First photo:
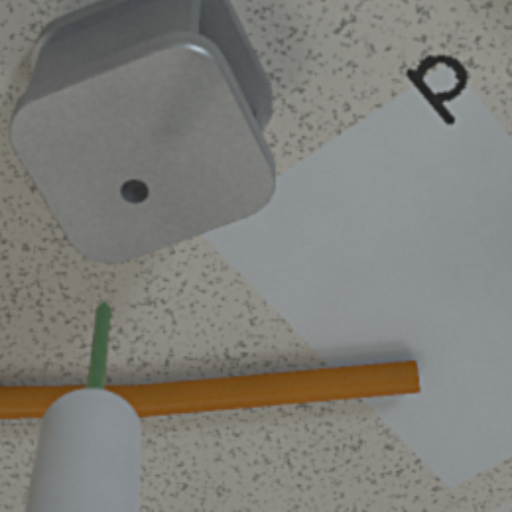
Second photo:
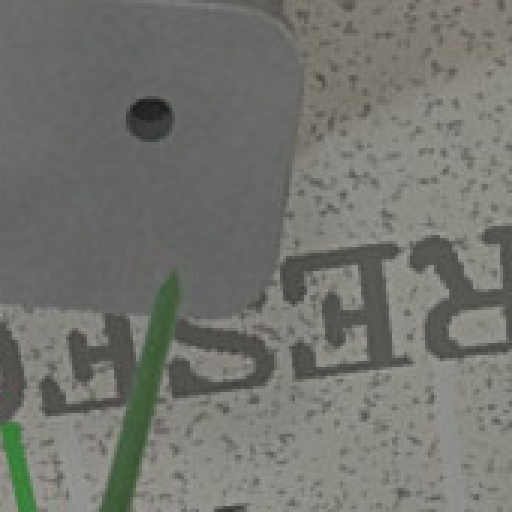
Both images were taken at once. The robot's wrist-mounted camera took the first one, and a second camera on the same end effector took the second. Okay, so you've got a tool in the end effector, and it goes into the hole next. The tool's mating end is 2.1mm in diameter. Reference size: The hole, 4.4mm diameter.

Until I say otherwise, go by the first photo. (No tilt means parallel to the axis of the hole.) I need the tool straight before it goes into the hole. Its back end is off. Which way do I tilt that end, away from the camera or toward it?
Away from the camera.

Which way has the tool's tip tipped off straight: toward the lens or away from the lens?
Away from the lens, by 15°.

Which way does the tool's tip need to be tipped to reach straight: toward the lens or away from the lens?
Toward the lens, by 15°.

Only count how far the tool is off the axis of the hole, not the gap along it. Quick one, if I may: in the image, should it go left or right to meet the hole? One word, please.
right
